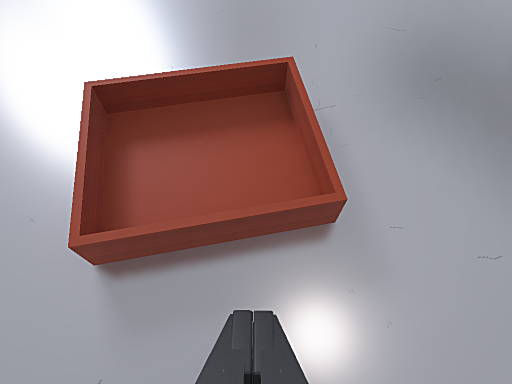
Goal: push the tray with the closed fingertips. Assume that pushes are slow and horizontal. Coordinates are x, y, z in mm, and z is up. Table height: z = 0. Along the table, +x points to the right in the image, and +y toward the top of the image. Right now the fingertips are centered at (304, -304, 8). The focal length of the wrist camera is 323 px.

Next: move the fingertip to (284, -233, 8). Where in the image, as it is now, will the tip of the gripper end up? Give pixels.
(213, 171)

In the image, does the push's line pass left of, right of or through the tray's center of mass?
Through it

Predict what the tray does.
It slides along with almost no turn.

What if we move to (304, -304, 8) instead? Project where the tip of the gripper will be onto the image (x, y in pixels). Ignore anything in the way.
(251, 324)
